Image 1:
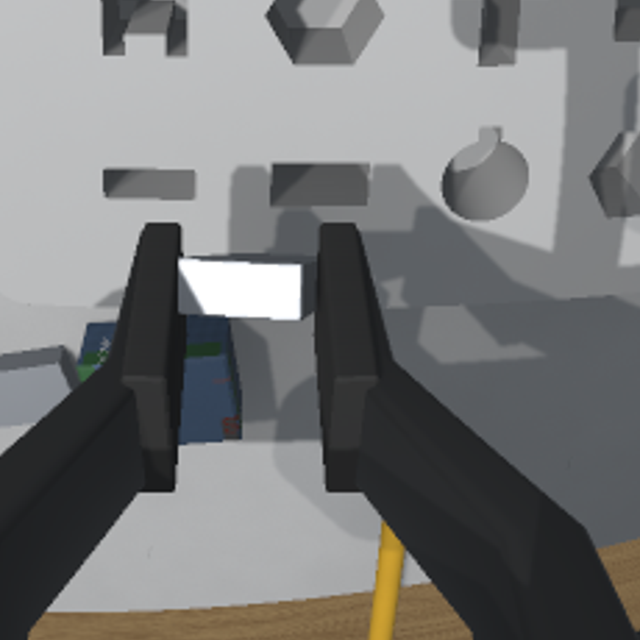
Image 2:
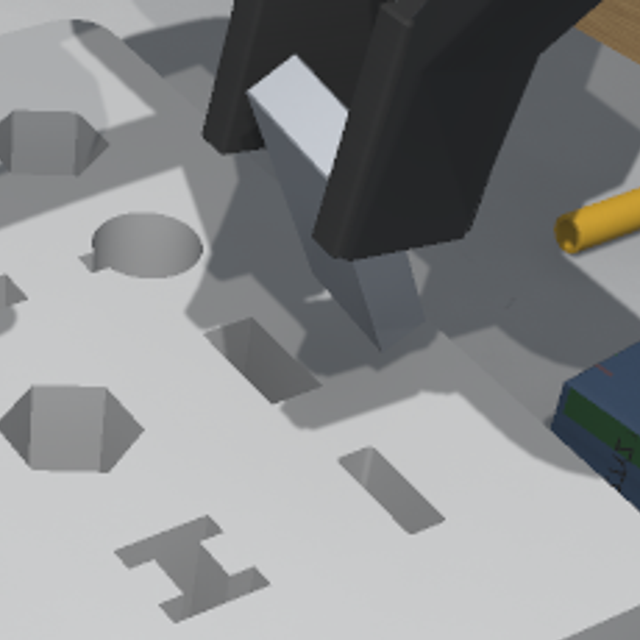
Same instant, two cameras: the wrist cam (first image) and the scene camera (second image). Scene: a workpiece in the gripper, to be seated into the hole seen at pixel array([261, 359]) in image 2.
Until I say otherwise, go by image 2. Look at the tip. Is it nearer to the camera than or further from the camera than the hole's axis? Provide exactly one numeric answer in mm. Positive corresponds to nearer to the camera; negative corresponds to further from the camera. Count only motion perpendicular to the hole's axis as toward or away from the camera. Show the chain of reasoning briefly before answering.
Image 2: tip at [368, 298], hole at [261, 359]
Image 1: tip at [289, 275], hole at [319, 185]
Let g be the gap along the axis, d the offset away from image 2's camera, and s the offset to the right in image 2
s ≈ 15.3 mm
In image 2 it looks 11.9 mm out along the axis: 0.78 g + 0.62 d - 0.02 s = 11.9
In image 1 it looks -8.9 mm across the axis (right is positive): 0.62 d - 0.78 s = -8.9
Solving: g = 11.8 mm, d = 4.9 mm
Answer: -4.9

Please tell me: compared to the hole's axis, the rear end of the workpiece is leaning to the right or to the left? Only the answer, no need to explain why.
left

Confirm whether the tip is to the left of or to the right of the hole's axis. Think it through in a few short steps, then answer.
Tip at [368, 298], hole at [261, 359]
Gap along the axis ≈ 11.6 mm
Pushed straight in, it lands at [357, 355]
Its miss has a component of 94.0 px to the right
Scale that way ≈ 6.14 px/mm
Offset = 94.0 / 6.14 = 15.3 mm
Answer: right

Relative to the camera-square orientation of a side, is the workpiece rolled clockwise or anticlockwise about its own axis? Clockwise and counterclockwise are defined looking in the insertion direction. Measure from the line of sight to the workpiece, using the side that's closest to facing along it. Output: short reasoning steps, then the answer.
Across its tip, its midline runs from [347, 314] to [390, 282]
Square to the camera, that would run from [343, 307] to [394, 289]
So it's rolled about 21° anticlockwise
Answer: anticlockwise

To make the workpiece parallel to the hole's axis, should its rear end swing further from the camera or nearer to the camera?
further

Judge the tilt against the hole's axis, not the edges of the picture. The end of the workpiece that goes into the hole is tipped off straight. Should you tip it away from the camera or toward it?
toward
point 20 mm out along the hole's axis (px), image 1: [327, 231]
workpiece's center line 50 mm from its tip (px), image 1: [243, 288]
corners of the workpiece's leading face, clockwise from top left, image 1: [244, 252], [336, 256], [335, 297], [242, 293]
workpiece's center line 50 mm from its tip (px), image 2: [315, 132]
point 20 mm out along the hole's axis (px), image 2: [276, 258]
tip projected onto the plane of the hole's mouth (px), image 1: [287, 246]
